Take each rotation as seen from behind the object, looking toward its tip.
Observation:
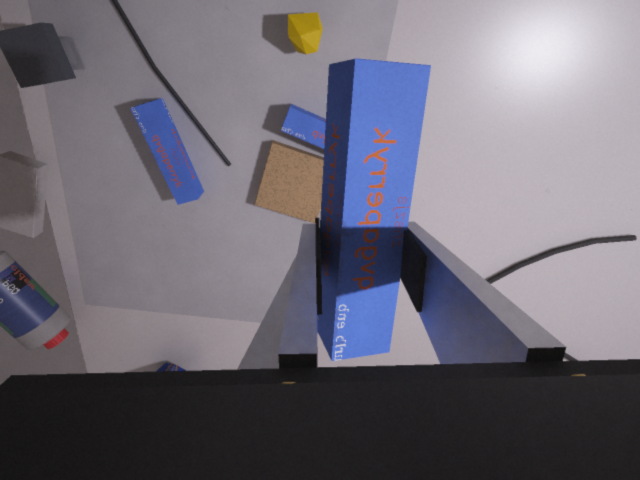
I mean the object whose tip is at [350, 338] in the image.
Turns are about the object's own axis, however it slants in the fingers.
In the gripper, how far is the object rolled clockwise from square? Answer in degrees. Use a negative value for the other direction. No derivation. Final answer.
-15

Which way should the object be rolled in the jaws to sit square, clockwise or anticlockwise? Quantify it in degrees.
clockwise, 15 degrees
